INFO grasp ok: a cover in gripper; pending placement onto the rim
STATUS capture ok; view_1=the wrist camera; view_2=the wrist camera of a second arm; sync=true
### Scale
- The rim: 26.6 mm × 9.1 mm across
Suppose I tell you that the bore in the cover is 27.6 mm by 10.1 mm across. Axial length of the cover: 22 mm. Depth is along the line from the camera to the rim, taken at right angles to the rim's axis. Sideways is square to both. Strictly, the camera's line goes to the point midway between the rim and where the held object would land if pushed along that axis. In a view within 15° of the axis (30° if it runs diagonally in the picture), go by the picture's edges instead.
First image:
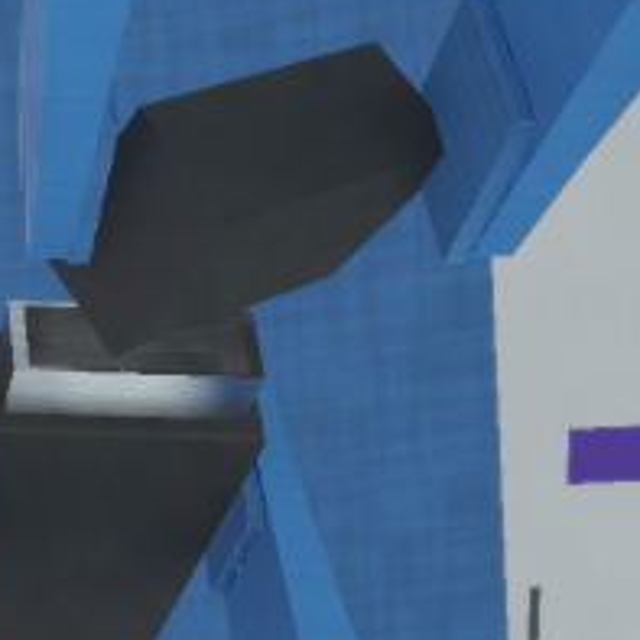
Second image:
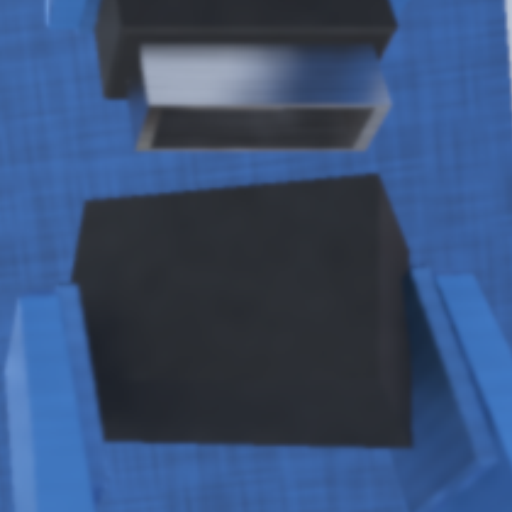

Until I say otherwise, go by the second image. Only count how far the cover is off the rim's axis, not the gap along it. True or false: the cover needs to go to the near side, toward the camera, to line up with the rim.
True

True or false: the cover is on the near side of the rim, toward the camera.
False

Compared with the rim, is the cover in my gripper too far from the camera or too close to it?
It's too far from the camera.

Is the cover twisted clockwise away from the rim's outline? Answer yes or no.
No

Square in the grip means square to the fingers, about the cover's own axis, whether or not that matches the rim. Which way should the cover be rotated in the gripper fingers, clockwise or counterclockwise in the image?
Clockwise

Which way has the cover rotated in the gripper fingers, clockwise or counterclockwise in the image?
Counterclockwise

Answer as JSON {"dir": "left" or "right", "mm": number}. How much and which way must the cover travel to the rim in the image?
{"dir": "right", "mm": 4}

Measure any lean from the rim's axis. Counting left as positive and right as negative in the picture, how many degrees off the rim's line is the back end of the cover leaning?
13°

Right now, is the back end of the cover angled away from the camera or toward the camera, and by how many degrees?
Toward the camera, 6 degrees

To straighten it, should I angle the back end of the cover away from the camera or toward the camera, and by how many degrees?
Away from the camera, 6 degrees
